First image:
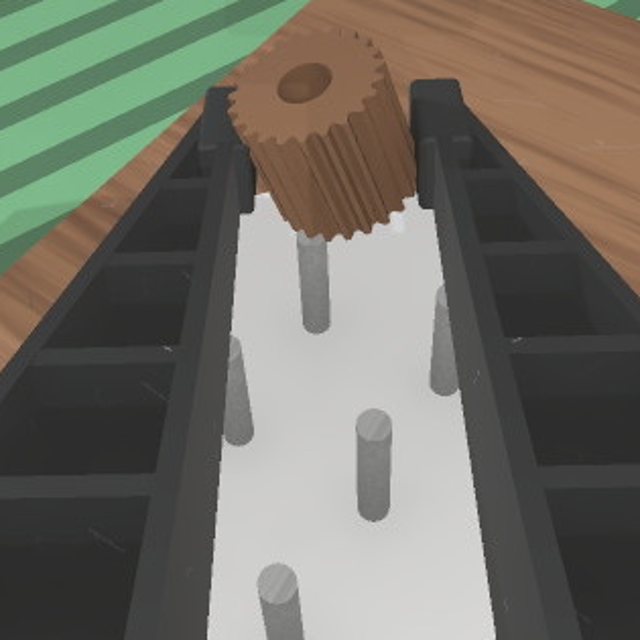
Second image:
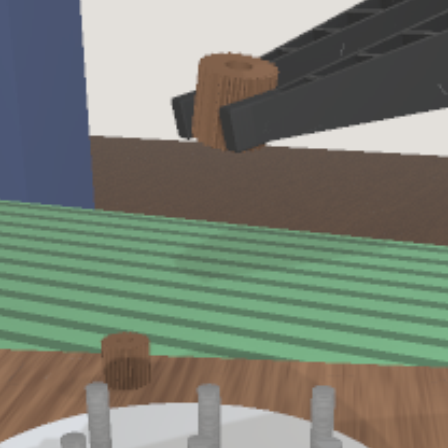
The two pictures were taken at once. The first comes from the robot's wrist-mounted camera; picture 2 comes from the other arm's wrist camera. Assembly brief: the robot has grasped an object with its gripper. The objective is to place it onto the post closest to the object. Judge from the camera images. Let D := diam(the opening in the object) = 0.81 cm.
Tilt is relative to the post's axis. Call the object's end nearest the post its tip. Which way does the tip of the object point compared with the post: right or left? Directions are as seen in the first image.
Right
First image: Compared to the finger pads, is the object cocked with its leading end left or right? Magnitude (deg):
Right, 16°
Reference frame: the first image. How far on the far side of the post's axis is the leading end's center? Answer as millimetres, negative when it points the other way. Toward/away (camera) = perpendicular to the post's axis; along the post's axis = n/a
-6.3
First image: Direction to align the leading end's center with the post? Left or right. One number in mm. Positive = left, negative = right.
-4.4
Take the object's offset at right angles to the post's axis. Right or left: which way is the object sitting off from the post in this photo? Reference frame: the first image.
left
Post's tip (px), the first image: [374, 424]
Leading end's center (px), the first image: [348, 181]
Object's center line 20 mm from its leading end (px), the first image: [307, 89]
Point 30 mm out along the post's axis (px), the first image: [374, 345]
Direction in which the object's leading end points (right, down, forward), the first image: [0.32, 0.67, 0.67]
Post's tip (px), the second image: [208, 388]
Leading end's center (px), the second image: [229, 136]
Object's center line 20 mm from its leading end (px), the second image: [238, 70]
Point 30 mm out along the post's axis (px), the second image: [207, 305]
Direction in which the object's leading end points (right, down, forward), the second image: [-0.10, 0.78, 0.62]
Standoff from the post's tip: 84.0 mm
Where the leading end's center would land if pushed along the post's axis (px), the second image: [230, 389]
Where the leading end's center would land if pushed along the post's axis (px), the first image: [353, 451]
